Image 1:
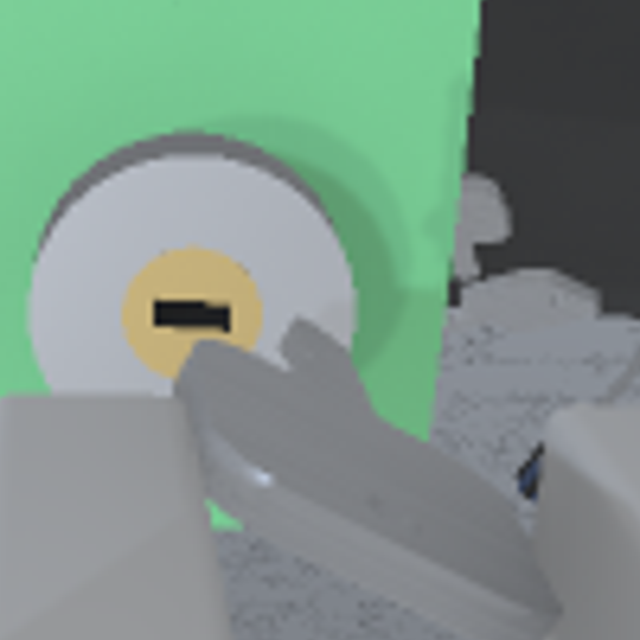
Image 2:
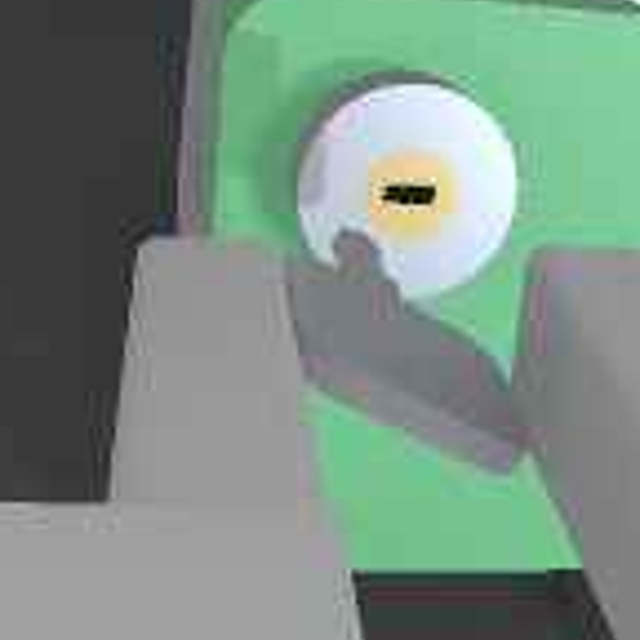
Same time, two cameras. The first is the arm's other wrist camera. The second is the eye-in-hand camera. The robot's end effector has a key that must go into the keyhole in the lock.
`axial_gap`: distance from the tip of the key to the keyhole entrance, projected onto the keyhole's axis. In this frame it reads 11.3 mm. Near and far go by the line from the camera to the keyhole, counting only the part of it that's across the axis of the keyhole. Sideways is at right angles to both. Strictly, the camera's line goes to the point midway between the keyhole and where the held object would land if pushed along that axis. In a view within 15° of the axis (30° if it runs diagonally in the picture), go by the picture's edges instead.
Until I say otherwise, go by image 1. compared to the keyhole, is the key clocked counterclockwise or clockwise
clockwise
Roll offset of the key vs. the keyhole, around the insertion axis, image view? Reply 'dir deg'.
cw 24
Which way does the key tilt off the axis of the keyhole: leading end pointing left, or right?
Left
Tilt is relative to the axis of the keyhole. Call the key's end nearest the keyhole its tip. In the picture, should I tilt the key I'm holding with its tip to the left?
No
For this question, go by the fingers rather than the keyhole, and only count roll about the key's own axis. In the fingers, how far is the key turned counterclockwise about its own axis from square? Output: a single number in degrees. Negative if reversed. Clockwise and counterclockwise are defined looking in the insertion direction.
-26
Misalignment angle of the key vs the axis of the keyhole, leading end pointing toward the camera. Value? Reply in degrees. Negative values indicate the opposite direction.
-1
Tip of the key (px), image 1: (301, 332)
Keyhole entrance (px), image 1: (192, 315)
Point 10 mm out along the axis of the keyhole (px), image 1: (195, 352)
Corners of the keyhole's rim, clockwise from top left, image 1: (155, 298), (231, 303), (229, 331), (153, 326)
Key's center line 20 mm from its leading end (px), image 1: (334, 415)
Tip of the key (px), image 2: (356, 239)
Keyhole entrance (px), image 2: (409, 194)
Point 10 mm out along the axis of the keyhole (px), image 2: (425, 217)
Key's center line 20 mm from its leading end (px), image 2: (378, 302)
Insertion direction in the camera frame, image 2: [-0.04, -0.38, 0.93]
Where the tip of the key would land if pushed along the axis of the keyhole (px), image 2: (342, 211)
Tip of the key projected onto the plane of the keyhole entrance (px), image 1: (290, 291)
